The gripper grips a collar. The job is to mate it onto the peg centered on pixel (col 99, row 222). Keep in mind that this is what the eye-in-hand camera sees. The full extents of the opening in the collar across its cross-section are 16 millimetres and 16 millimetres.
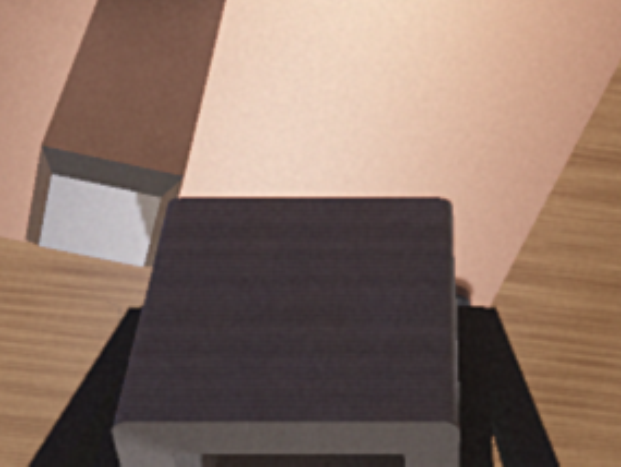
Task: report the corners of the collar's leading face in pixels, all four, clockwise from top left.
[166, 194], [453, 194], [450, 371], [198, 371]

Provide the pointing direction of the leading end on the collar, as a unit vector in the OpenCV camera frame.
[0.00, -0.57, 0.82]

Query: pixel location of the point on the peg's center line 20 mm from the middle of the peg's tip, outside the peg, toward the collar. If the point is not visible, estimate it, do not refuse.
[33, 437]

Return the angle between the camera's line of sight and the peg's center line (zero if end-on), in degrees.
50°

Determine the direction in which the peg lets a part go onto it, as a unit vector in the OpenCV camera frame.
[0.00, -0.57, 0.82]

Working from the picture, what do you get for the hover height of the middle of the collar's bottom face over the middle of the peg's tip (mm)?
1 mm

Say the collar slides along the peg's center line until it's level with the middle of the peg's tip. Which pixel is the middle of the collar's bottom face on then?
[318, 278]

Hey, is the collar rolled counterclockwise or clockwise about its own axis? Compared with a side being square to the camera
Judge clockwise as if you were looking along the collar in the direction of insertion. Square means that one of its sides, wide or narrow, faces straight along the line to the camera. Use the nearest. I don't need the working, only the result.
counterclockwise

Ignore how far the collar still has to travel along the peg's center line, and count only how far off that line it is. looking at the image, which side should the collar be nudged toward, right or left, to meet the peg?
left

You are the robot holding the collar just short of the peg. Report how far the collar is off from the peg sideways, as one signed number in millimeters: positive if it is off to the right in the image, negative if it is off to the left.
+19 mm

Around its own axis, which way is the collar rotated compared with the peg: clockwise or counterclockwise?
counterclockwise

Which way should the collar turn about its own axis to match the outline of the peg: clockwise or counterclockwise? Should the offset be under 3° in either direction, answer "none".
clockwise

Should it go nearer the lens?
Yes

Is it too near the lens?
No
